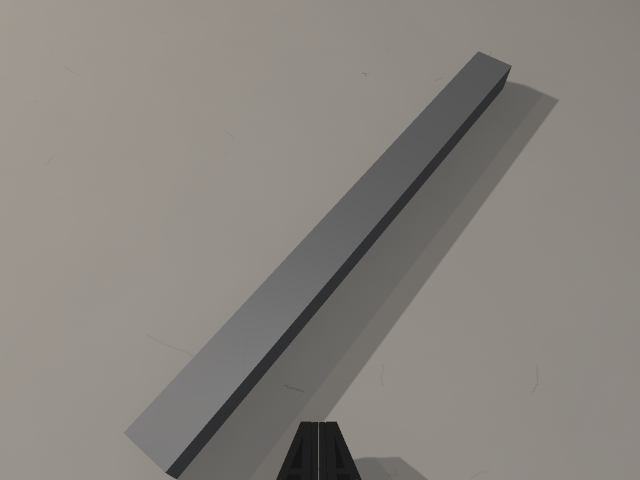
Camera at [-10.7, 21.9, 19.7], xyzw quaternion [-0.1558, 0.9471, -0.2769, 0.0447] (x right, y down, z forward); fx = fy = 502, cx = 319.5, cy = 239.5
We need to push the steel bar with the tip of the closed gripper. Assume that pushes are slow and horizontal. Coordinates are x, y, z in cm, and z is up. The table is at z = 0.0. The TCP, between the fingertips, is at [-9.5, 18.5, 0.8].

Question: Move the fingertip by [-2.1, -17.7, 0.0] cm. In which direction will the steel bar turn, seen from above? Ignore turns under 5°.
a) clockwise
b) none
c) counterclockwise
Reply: b

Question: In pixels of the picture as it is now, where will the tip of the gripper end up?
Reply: [464, 118]
